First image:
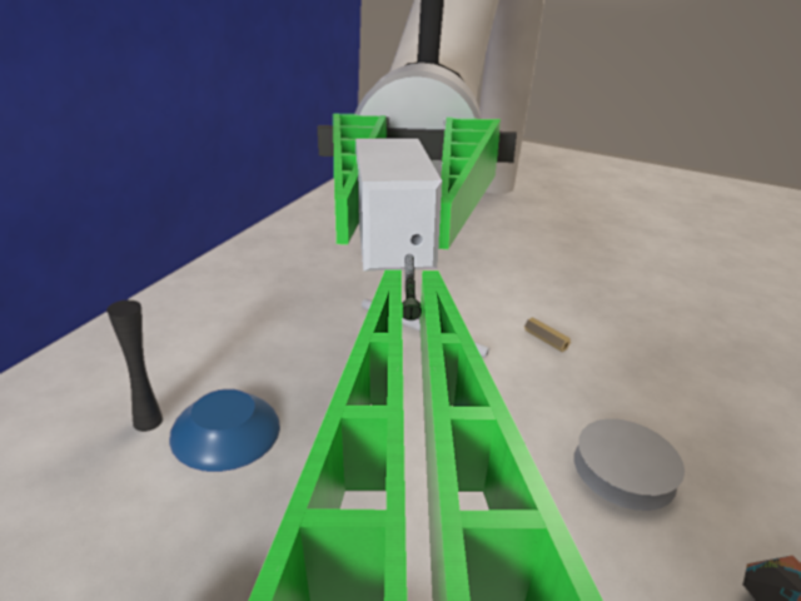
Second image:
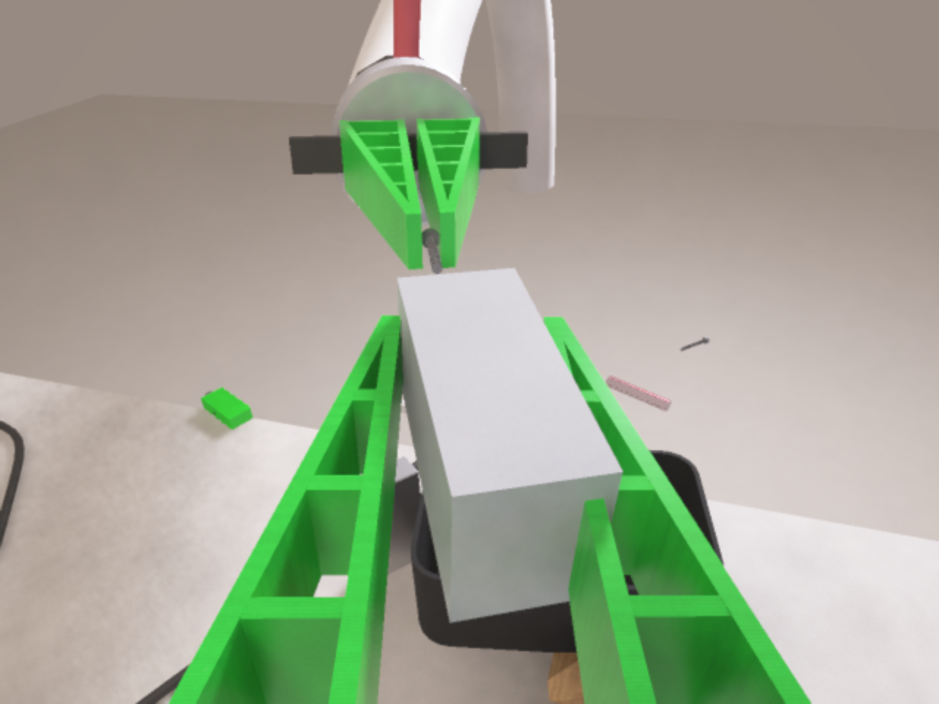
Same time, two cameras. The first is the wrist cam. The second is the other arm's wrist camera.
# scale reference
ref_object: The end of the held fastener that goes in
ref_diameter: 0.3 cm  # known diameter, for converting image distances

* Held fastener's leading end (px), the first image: (409, 257)
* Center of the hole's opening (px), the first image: (416, 240)
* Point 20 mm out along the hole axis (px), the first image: (424, 263)
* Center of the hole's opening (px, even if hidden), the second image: (432, 343)
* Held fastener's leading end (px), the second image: (437, 269)
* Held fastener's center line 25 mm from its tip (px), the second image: (430, 239)
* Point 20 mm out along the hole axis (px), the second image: (420, 299)
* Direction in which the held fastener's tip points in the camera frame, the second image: [0.12, 0.46, -0.88]
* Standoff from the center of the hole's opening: 26.3 mm
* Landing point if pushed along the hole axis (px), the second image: (456, 323)
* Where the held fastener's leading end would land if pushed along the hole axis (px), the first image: (400, 226)
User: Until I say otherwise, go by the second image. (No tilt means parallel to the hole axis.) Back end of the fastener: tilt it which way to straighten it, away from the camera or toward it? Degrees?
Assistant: Toward the camera, 10°
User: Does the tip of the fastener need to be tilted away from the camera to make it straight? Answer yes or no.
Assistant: yes
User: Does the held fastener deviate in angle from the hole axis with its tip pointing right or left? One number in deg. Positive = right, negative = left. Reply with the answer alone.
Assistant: -3
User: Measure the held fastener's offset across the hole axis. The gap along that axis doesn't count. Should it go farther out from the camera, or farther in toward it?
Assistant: Farther out from the camera, 3.5 mm.
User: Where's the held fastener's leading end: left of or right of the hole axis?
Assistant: Right
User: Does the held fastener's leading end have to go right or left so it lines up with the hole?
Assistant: Left
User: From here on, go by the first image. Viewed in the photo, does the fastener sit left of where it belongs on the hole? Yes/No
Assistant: Yes
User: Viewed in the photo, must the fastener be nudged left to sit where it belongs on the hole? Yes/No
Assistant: No
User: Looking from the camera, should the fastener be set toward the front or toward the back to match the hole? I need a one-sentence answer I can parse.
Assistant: It should be set toward the back.
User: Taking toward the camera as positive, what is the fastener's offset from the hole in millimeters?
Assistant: 6.6 mm
